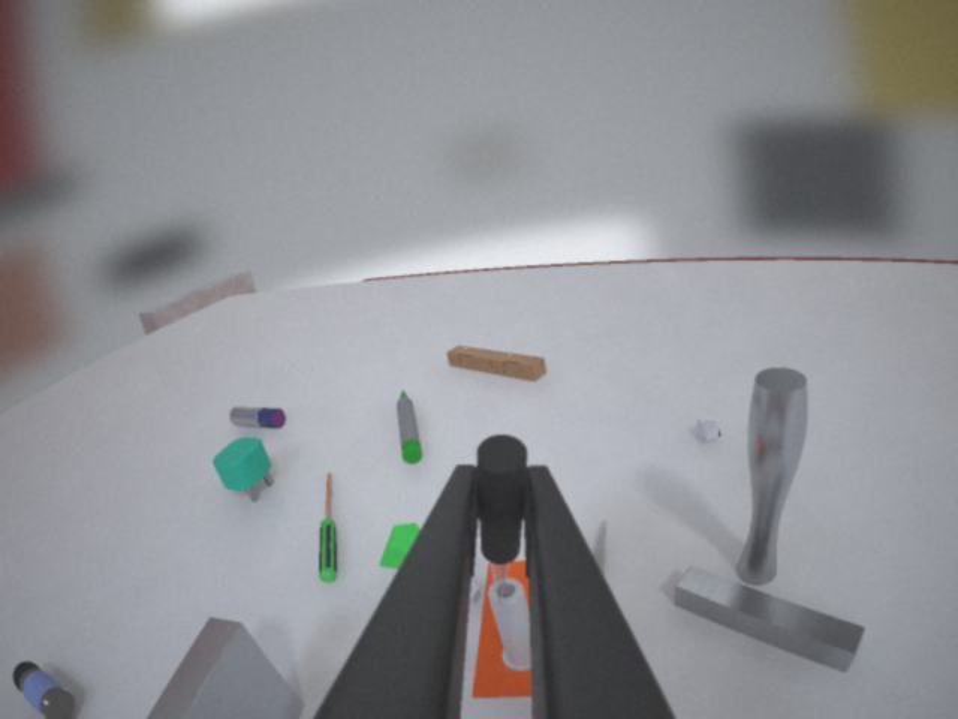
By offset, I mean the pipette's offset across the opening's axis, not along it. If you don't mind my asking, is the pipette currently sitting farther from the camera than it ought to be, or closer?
closer
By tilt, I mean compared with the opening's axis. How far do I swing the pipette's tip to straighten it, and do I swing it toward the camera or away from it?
19°, toward the camera
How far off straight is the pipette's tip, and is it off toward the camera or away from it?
19°, away from the camera
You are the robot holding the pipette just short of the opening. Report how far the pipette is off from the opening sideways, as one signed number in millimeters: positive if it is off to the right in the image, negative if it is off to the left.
-4 mm
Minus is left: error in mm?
-4 mm
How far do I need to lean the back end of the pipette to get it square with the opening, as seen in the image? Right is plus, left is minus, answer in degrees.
-7°
